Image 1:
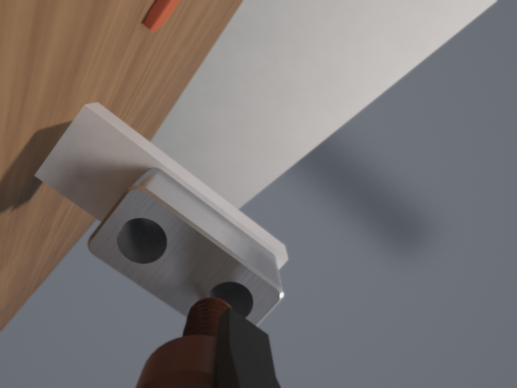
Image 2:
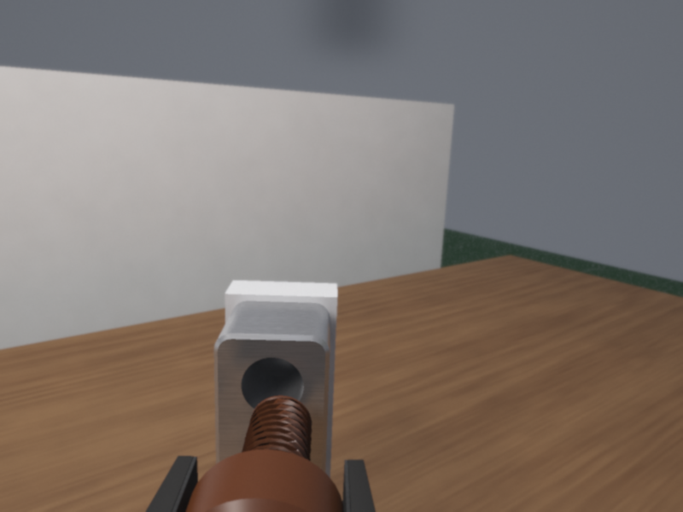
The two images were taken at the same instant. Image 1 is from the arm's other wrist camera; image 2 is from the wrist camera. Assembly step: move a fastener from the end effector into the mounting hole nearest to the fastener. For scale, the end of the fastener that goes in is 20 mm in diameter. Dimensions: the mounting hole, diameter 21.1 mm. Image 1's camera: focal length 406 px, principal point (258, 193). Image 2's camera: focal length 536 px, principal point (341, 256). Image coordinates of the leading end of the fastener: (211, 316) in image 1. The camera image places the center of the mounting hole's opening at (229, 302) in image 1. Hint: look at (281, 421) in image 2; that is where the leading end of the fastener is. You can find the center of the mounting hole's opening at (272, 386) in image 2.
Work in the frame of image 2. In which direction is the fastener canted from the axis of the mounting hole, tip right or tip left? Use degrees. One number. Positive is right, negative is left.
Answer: 0

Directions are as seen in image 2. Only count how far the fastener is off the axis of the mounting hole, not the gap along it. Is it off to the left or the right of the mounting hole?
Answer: right

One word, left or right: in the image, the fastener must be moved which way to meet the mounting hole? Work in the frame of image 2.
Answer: left

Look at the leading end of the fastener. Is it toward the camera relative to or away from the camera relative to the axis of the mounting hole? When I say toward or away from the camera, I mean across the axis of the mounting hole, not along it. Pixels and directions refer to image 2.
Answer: away

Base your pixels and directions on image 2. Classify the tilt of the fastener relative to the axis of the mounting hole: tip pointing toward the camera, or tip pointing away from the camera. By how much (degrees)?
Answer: 2 deg toward

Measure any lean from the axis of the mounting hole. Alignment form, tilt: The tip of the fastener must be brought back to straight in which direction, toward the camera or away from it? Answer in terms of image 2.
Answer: The tip must be brought back 2° away from the camera.
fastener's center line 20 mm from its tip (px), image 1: (206, 346)
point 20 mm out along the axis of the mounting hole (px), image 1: (228, 329)
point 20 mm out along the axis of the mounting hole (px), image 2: (265, 417)
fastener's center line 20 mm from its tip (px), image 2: (275, 461)
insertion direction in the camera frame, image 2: [-0.02, -0.24, 0.97]
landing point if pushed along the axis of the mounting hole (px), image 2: (284, 402)
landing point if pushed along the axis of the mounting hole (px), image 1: (213, 301)

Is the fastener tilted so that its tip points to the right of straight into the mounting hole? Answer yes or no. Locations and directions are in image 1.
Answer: yes
